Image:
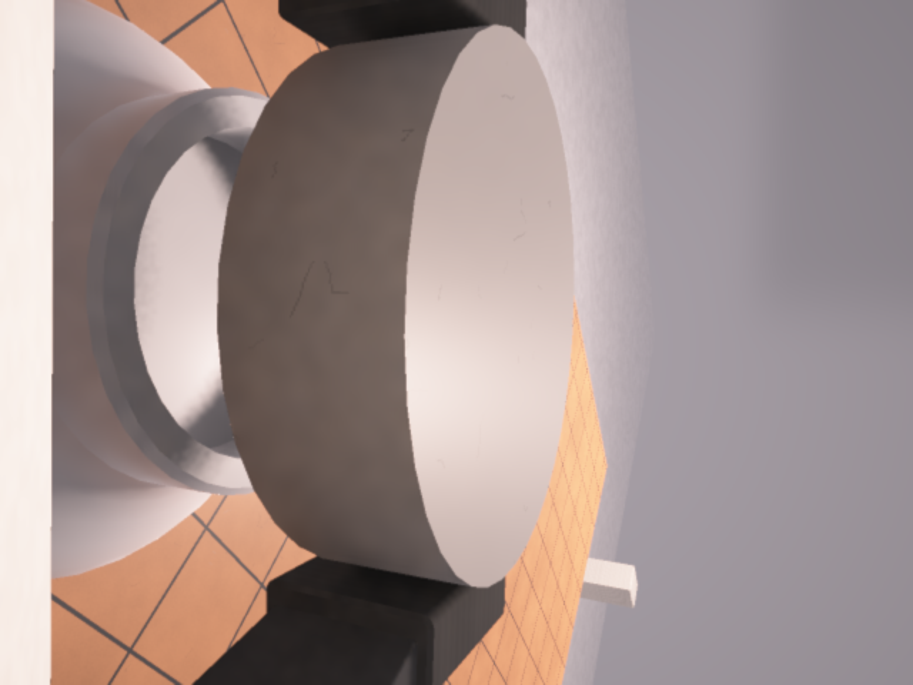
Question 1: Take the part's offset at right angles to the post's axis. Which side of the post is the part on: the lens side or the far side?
the lens side

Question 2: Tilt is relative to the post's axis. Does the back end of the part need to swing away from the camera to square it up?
No

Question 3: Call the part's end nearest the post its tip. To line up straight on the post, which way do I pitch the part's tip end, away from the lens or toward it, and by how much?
Away from the lens, 2°

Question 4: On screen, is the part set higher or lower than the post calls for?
lower
